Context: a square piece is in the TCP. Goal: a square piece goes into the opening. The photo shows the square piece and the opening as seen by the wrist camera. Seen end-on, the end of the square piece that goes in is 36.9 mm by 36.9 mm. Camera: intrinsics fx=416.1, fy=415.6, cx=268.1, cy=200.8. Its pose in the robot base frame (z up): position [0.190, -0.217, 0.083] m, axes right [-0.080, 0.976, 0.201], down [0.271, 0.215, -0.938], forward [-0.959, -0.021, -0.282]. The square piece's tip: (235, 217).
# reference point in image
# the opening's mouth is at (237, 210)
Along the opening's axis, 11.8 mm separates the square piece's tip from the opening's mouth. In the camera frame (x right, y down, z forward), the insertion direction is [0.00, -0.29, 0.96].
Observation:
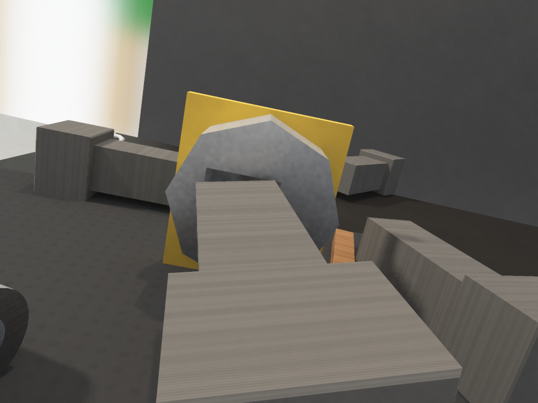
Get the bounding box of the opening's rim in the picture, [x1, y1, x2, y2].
[194, 167, 281, 251]

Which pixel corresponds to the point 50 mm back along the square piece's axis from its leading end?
(249, 269)

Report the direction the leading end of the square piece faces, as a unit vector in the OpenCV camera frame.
[-0.17, -0.35, 0.92]

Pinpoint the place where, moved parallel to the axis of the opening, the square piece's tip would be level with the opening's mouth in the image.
(237, 210)

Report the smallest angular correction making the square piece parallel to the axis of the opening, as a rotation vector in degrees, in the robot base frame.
[0, -2, -11]

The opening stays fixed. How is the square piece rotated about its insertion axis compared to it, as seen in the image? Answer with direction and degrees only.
counterclockwise 10.1 degrees

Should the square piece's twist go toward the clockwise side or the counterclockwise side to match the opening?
clockwise

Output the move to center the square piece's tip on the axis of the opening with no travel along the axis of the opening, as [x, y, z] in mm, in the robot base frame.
[0.0, 0.0, -0.2]

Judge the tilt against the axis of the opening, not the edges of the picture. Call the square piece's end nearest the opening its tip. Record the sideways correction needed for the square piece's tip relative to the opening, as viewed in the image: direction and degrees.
Right, 10.7°

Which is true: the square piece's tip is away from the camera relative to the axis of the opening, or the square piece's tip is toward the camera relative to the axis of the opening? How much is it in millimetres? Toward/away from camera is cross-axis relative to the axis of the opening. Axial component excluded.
toward, 0.2 mm

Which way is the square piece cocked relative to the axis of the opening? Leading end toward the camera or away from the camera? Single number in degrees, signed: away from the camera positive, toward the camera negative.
-1.3
